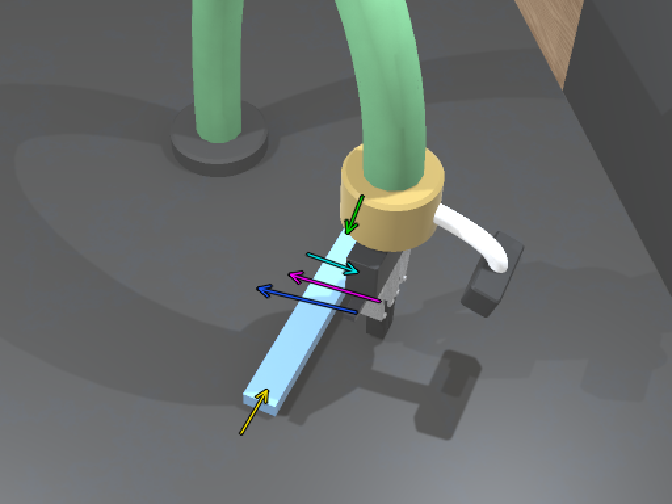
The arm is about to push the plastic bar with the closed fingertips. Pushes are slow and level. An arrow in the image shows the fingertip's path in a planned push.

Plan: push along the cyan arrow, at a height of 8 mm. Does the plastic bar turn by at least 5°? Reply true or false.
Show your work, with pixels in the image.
The push goes from (308, 254) to (356, 271).
In the image, it goes mostly right.
The center of mass is at (317, 306).
The push's line passes above the center of mass.
Pushing right, above the center of mass, turns it clockwise.
Answer: true
